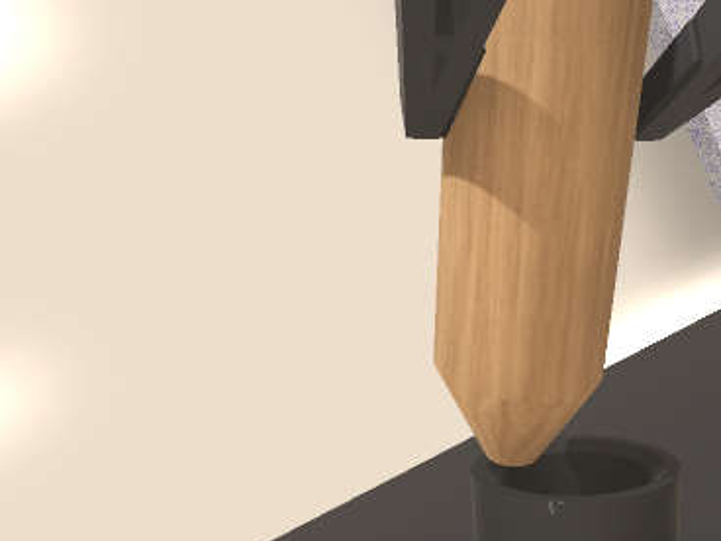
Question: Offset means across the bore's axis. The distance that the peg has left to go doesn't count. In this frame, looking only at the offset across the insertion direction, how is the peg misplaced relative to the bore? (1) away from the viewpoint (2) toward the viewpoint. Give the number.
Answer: 2
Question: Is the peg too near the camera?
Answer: Yes
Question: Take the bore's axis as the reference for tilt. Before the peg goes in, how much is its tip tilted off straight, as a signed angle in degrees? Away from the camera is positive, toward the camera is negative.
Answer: +10°
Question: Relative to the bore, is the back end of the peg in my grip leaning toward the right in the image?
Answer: Yes
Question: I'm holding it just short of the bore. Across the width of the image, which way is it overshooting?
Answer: To the left.
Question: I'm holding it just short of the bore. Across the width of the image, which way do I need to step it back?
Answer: To the right.
